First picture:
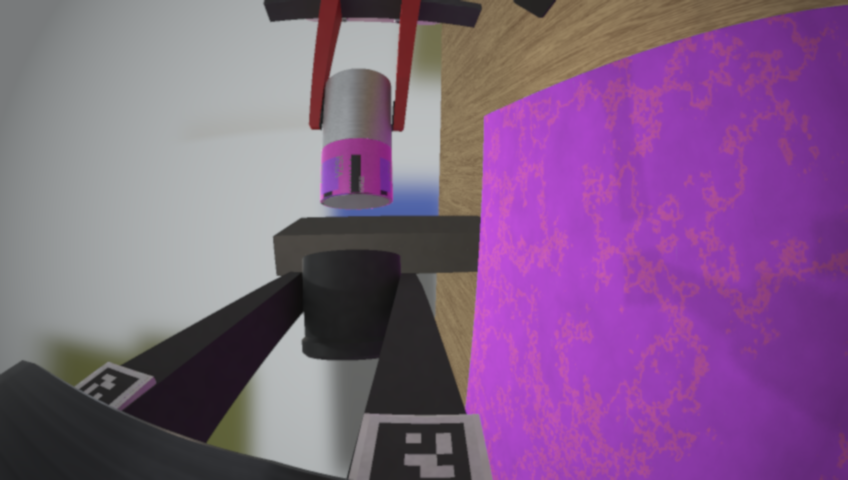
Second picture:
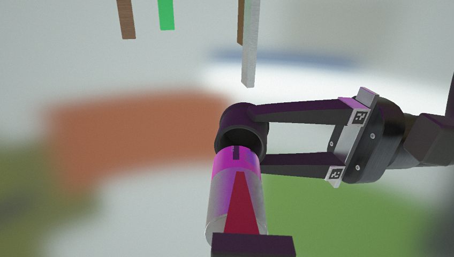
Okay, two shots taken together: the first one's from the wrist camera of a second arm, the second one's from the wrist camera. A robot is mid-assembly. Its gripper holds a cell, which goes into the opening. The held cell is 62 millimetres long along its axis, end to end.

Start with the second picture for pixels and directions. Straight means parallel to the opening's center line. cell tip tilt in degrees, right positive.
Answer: -6.4

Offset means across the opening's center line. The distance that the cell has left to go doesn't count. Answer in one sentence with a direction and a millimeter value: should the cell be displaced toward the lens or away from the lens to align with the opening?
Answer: It should be displaced 2.5 mm away from the lens.
